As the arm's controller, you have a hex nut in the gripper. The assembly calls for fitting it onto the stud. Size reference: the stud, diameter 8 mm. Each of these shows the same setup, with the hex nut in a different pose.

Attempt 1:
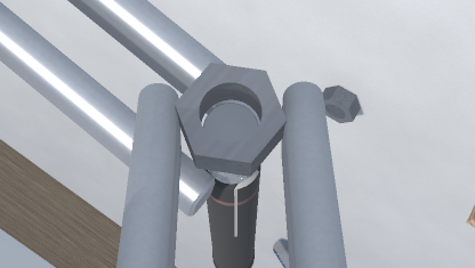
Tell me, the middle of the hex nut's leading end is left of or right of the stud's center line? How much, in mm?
0.0 mm
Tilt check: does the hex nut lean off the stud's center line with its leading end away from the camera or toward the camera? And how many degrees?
0 degrees
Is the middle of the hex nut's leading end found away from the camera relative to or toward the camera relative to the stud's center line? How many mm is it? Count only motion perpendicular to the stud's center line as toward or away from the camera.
0.0 mm

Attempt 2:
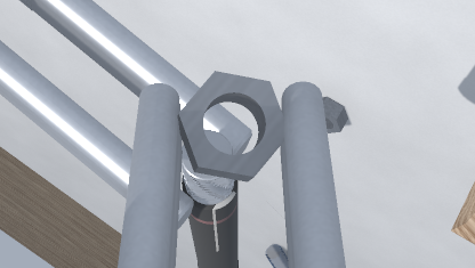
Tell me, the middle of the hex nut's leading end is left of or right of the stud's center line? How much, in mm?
3.2 mm right
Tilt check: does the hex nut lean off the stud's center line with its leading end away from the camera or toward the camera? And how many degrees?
9 degrees away
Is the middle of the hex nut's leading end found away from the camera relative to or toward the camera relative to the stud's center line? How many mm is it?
0.3 mm away

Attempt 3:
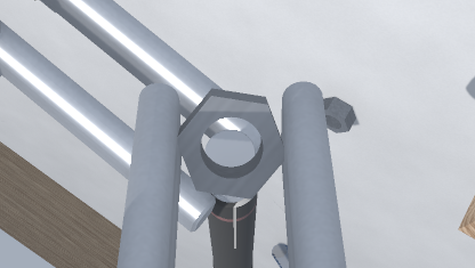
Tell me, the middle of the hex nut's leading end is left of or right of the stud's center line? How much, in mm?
0.2 mm right
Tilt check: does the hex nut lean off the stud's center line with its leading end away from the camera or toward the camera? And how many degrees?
29 degrees away
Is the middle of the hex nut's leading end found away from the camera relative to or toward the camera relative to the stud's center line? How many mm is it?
1.3 mm toward

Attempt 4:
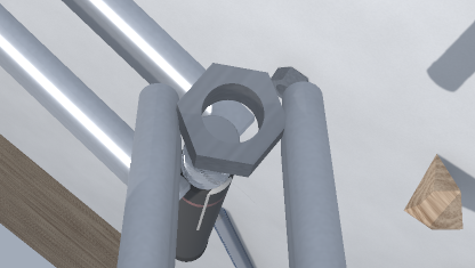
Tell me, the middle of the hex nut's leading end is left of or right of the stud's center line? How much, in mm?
1.6 mm right
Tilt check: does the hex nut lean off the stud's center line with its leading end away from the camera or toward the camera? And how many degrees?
2 degrees toward
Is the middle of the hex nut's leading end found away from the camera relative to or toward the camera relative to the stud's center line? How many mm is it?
1.3 mm away

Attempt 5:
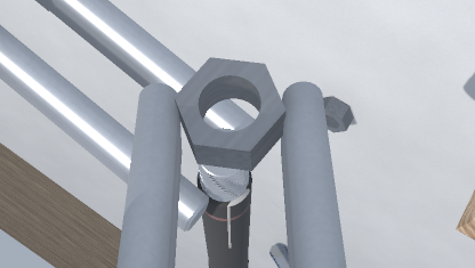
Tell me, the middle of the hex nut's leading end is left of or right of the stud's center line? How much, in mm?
1.4 mm right
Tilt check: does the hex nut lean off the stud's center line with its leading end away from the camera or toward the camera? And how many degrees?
7 degrees toward
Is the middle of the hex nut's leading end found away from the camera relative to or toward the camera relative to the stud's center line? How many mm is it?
0.1 mm away

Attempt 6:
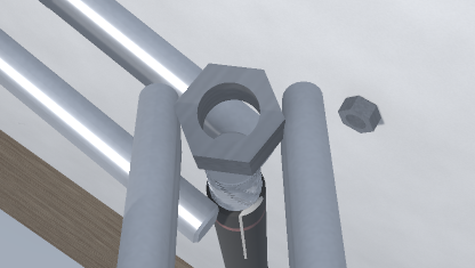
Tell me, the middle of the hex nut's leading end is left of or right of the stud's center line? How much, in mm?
0.7 mm right
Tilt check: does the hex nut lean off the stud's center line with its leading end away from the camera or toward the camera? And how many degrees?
0 degrees
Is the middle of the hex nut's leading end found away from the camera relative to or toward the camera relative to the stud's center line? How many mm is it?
3.9 mm away

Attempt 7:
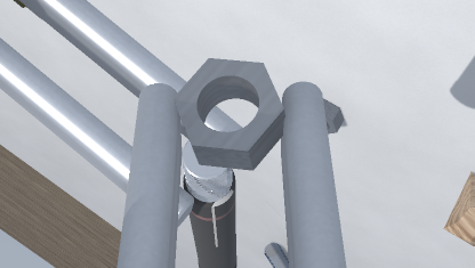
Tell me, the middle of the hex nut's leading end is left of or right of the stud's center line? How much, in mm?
4.3 mm right
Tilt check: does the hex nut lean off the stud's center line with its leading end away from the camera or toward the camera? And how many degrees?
7 degrees toward
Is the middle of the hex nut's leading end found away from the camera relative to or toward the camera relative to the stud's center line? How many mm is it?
1.9 mm toward

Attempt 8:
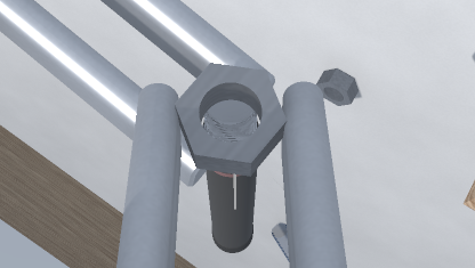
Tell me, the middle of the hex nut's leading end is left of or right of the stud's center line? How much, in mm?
0.0 mm
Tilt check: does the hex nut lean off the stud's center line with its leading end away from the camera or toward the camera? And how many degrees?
1 degree toward
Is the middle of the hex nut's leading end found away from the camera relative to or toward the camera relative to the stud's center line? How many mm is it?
5.0 mm toward
